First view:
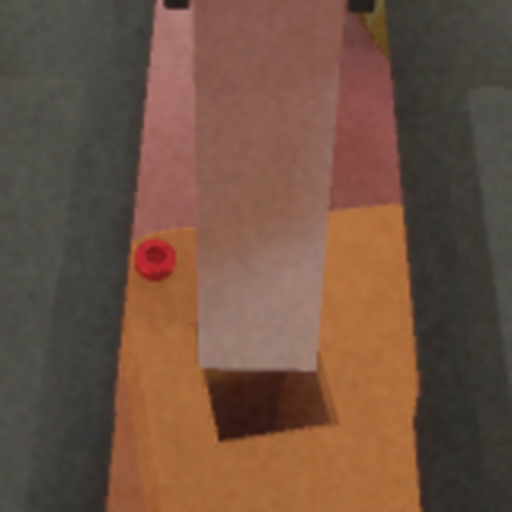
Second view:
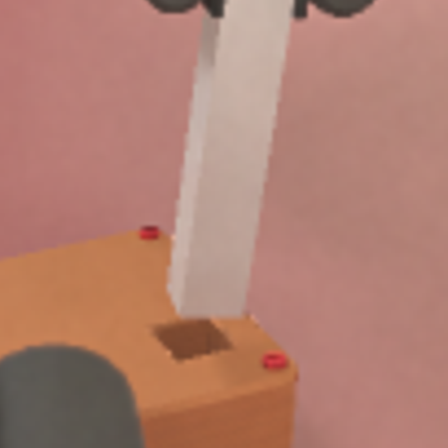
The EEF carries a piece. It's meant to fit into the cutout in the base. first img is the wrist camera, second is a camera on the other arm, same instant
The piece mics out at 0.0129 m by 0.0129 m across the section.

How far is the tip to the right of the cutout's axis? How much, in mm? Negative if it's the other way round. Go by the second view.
+2.0

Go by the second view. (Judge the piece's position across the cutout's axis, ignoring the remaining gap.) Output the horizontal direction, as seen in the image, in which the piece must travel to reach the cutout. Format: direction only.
left

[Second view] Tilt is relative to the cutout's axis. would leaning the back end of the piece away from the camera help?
no

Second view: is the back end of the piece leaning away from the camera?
yes

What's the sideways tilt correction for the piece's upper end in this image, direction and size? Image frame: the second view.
Left, 6.0°

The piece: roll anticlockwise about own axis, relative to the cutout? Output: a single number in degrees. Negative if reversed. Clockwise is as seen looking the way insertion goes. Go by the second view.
-14.0

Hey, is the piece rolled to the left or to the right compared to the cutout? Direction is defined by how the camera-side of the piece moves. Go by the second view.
left

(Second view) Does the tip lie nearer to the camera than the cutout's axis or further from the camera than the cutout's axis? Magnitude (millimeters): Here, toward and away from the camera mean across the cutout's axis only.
nearer, 1.1 mm

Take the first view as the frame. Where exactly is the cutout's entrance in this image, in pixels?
(262, 372)

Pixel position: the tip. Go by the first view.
(258, 313)

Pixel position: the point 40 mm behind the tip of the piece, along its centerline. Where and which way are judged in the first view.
(265, 84)

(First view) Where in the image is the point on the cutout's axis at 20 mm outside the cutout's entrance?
(288, 264)

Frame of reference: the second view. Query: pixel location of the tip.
(204, 303)

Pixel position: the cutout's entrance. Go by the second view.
(193, 336)

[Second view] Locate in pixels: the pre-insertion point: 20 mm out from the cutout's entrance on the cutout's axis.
(195, 252)

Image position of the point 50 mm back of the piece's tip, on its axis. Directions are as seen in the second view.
(239, 64)

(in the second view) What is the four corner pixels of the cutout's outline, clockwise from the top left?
(150, 328), (208, 314), (236, 345), (177, 359)

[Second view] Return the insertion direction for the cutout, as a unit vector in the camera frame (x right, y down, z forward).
[0.09, 0.84, 0.54]

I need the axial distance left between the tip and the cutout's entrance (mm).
8.8 mm

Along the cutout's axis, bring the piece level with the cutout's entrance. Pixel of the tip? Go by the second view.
(203, 339)

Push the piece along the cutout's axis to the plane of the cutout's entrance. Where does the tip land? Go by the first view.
(248, 359)

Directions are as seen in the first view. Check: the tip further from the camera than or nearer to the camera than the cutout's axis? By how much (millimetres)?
further, 1.1 mm
